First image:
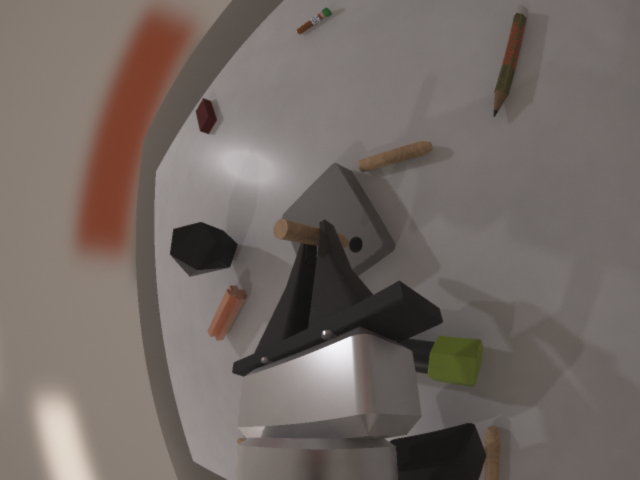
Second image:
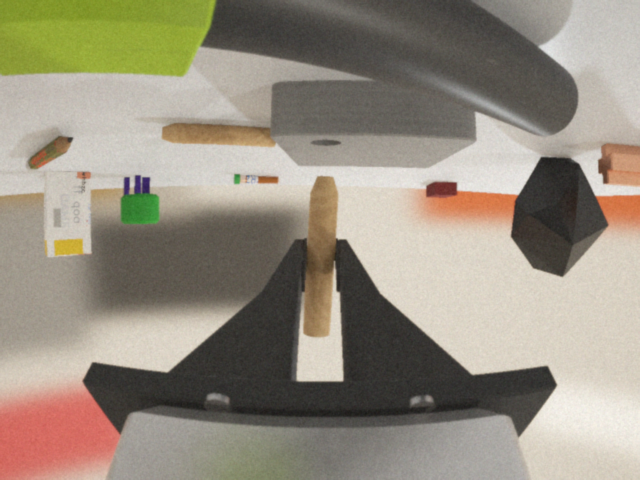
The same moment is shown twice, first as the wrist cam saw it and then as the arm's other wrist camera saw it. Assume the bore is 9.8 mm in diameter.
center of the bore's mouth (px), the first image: (355, 244)
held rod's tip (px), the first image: (345, 242)
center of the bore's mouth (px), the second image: (325, 142)
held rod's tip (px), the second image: (325, 176)
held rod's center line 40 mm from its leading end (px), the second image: (318, 303)
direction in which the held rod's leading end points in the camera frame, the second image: [0.06, -0.99, -0.09]
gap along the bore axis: 1.07 cm
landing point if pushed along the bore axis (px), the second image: (325, 142)
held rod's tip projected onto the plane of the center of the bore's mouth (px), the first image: (355, 244)

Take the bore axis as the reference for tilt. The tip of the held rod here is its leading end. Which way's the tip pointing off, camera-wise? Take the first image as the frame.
Away from the camera.

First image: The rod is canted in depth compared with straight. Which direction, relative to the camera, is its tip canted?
Away from the camera

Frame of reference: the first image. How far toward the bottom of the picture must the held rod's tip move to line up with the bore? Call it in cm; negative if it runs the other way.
0.01
